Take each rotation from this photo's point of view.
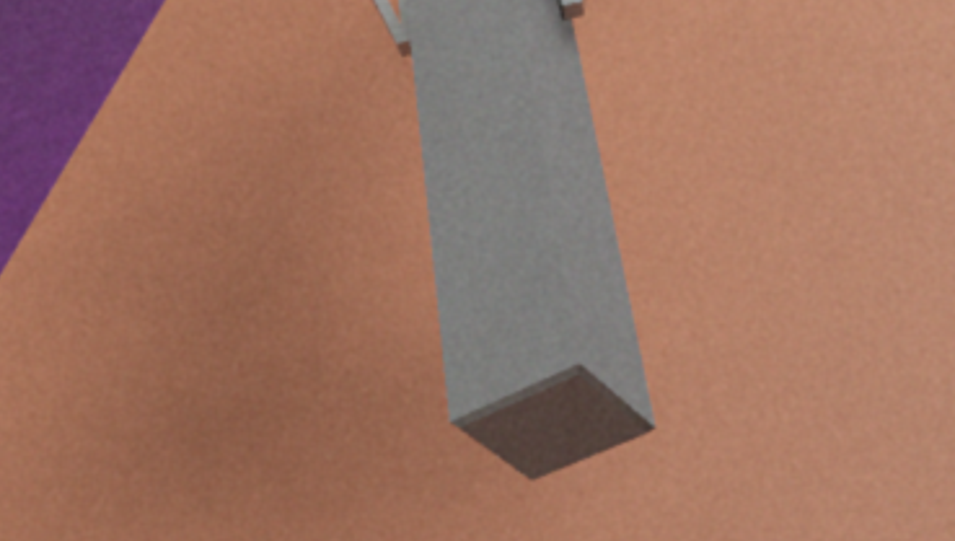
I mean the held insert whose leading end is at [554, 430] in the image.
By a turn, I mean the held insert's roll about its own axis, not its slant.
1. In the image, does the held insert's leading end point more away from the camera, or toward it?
toward

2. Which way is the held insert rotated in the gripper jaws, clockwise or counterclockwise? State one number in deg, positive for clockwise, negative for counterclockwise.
-24
